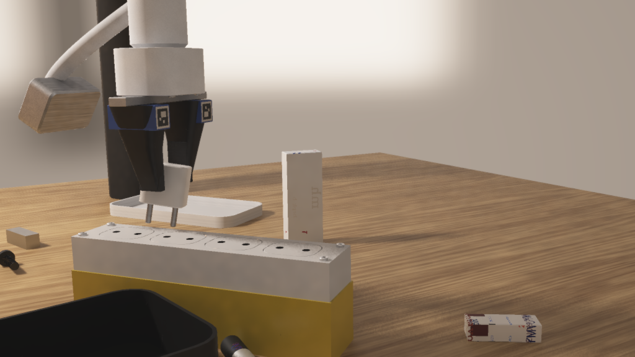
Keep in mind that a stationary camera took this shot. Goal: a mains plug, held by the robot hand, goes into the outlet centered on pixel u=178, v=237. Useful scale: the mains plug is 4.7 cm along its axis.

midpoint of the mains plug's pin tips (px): x=160, y=224
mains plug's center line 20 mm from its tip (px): x=164, y=198
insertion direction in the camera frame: [0.01, 0.98, 0.17]
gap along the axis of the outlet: 2.0 mm
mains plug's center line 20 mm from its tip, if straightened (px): x=158, y=198
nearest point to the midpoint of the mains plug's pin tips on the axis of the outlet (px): x=178, y=235
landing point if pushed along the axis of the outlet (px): x=160, y=227
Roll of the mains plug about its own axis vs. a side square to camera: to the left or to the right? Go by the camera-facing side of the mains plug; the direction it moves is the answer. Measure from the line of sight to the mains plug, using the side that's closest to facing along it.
left
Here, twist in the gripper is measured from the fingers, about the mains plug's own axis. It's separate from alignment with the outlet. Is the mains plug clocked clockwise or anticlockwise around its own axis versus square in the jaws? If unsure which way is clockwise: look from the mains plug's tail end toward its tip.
anticlockwise
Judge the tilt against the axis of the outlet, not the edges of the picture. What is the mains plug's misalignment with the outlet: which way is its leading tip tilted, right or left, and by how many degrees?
Left, 11 degrees
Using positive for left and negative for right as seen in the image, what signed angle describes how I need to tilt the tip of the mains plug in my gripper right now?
-11°
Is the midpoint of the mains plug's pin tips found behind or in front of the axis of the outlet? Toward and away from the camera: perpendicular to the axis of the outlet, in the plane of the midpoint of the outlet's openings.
behind
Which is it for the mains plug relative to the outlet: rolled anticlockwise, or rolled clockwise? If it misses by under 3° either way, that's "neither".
anticlockwise
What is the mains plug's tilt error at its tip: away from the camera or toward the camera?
The tip is off by 4° toward the camera.
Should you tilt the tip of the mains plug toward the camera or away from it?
away
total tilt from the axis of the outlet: 11°
